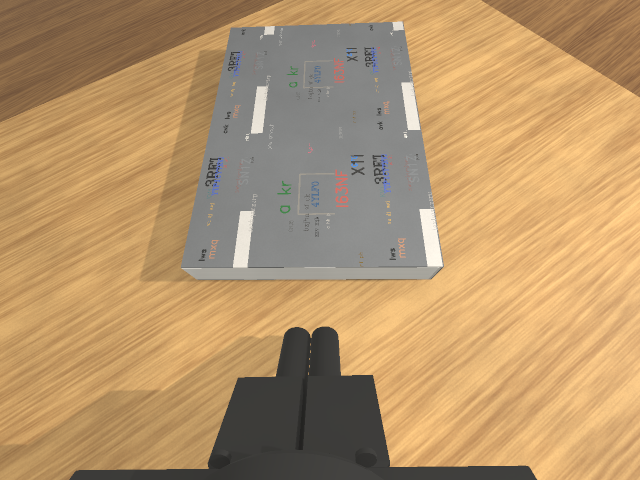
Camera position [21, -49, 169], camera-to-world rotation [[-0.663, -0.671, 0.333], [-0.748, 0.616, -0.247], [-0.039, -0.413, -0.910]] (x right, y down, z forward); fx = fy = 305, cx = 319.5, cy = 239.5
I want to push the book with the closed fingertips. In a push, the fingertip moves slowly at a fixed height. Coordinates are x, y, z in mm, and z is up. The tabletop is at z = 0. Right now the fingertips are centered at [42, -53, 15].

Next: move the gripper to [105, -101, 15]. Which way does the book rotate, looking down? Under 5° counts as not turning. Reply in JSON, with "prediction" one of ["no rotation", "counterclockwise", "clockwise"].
{"prediction": "no rotation"}

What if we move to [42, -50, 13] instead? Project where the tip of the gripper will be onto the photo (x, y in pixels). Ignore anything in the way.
[307, 341]

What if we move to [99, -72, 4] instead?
[272, 242]

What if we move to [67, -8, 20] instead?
[200, 360]

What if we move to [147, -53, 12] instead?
[198, 203]

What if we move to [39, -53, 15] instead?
[314, 340]
